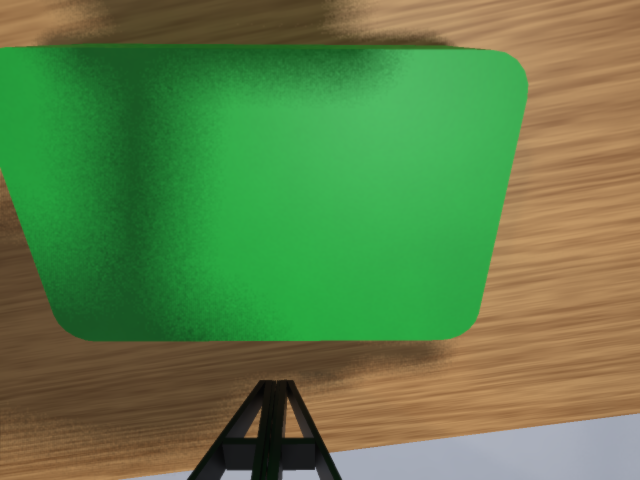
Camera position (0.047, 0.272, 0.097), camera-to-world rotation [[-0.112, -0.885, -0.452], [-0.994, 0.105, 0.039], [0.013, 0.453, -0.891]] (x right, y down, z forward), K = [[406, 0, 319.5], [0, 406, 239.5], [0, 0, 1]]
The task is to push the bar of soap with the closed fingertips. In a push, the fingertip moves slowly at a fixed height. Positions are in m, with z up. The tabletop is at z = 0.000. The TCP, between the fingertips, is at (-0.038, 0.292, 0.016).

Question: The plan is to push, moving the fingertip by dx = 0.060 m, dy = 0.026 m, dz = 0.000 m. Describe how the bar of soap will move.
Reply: It slides, and turns clockwise by about 35° (seen from above).

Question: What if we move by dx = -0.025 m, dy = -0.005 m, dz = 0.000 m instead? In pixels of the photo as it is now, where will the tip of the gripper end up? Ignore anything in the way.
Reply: (306, 446)
